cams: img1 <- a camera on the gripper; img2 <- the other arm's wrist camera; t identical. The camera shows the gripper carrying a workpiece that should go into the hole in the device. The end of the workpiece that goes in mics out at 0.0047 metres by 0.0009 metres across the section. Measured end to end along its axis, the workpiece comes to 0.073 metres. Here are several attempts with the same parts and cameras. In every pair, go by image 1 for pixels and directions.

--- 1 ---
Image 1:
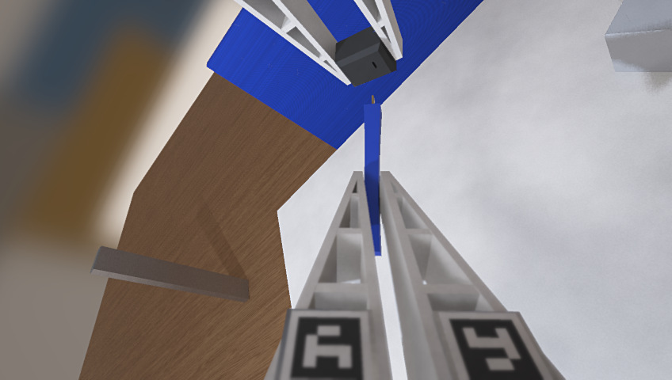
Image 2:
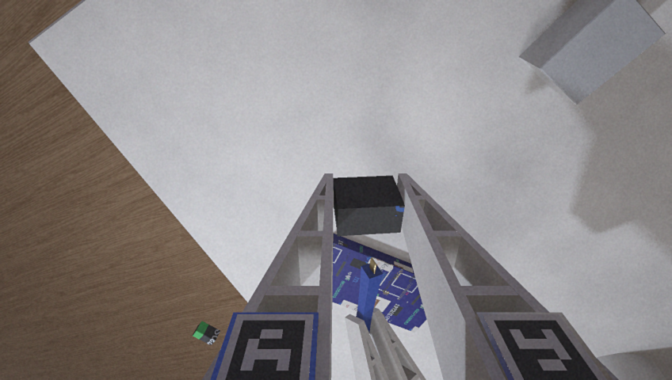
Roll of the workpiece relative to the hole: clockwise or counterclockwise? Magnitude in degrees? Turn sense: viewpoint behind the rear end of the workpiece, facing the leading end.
Clockwise, 20°

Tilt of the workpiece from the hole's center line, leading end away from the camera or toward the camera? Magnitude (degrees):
Toward, 2°

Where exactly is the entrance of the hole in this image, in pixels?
[374, 65]

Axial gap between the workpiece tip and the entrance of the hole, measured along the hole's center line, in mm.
22.4 mm

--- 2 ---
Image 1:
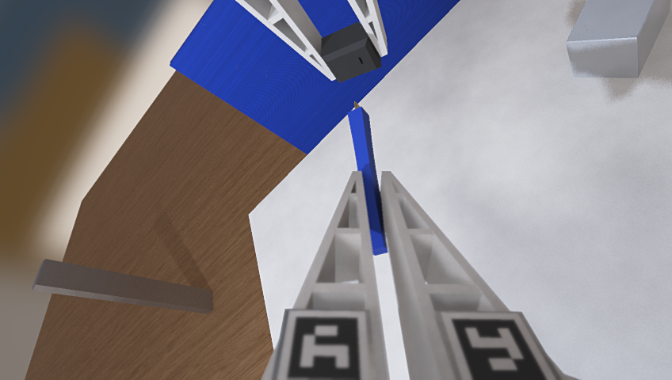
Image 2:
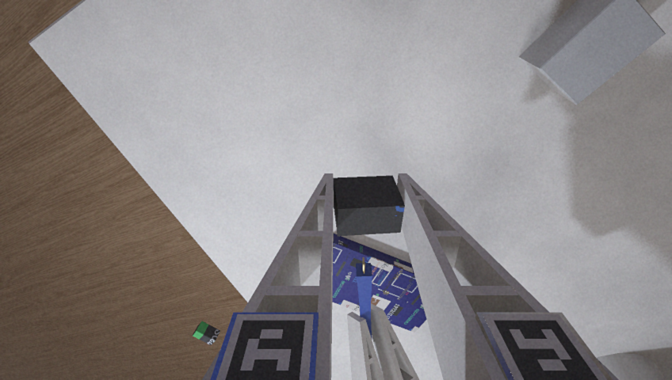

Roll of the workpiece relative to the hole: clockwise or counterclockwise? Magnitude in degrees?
Counterclockwise, 5°

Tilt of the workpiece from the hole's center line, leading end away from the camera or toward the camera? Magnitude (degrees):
Away, 2°

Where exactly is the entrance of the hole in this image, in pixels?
[360, 60]

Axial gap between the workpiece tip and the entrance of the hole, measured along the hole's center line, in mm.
25.5 mm

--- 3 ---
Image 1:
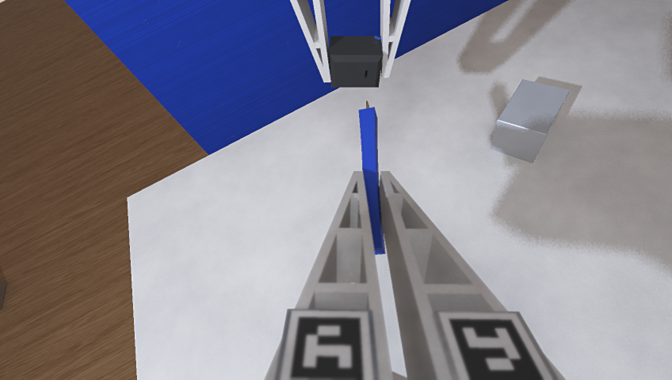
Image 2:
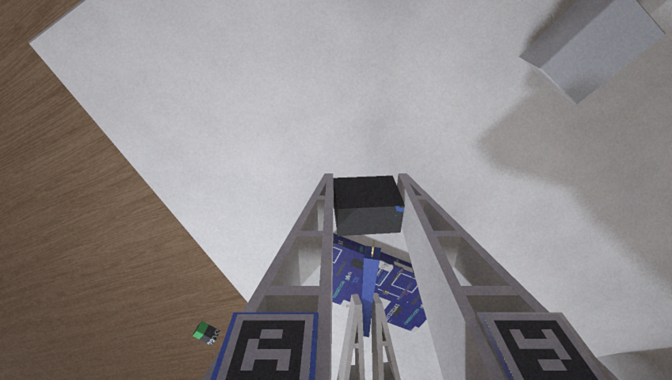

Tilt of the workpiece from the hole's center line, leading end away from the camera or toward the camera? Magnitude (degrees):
0°

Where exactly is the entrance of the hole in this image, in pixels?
[366, 74]

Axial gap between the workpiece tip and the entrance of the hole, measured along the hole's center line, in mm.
16.4 mm

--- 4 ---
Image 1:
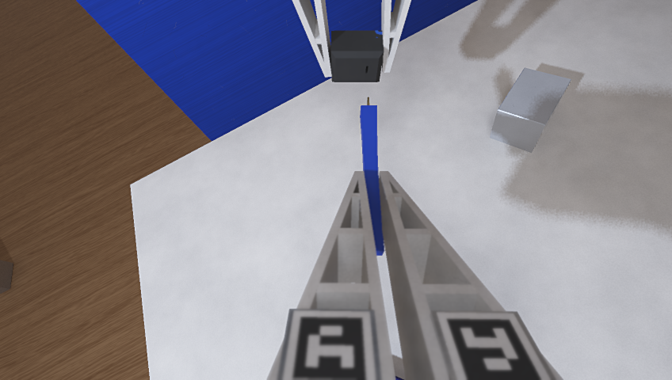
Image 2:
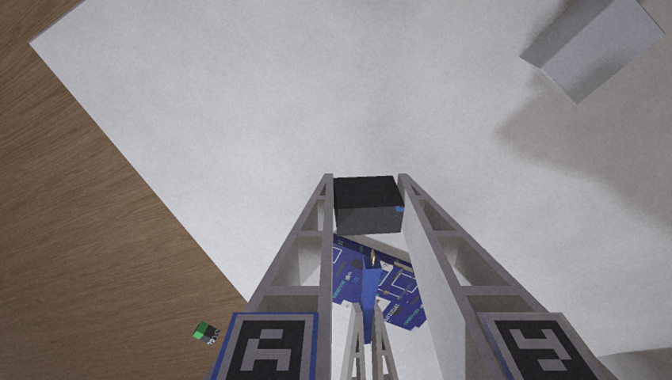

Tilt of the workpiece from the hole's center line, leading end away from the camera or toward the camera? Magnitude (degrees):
0°

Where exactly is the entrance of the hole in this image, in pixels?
[366, 69]

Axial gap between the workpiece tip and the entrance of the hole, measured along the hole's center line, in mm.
19.1 mm

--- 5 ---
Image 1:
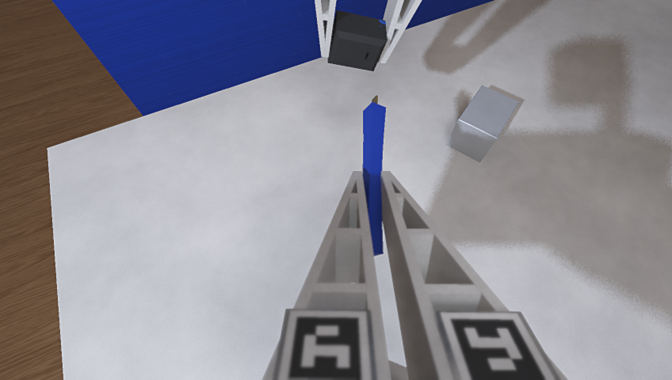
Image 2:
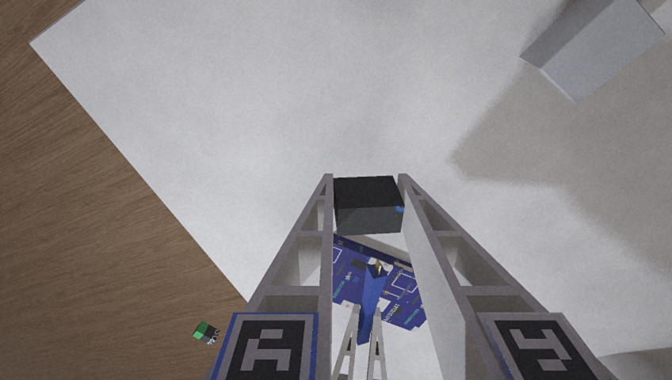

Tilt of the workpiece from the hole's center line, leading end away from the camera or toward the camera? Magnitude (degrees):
Toward, 2°

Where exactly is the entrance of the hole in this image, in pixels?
[366, 56]

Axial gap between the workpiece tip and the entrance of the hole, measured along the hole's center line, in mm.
25.8 mm

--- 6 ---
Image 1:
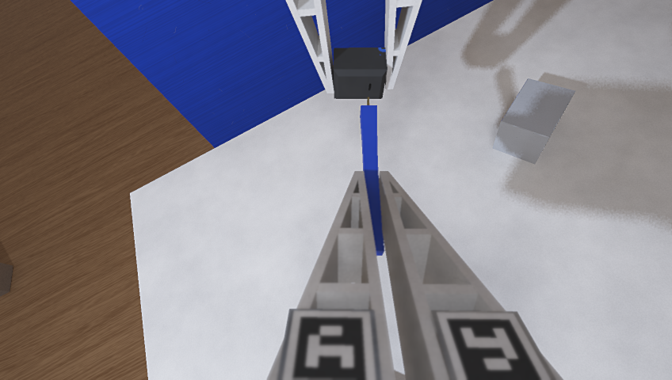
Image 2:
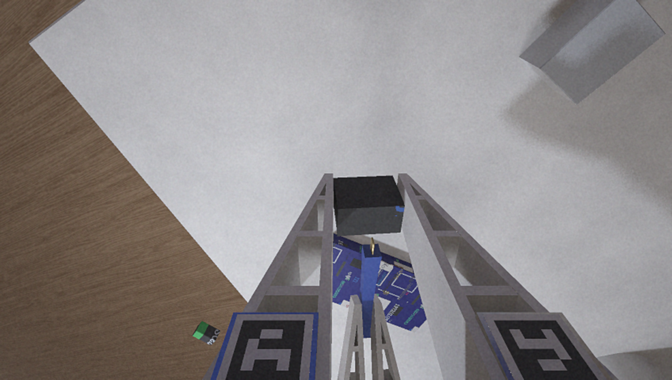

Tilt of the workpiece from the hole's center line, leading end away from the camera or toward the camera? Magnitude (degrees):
0°

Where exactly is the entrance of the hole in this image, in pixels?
[369, 87]

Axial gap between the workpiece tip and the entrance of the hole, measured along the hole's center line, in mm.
9.4 mm
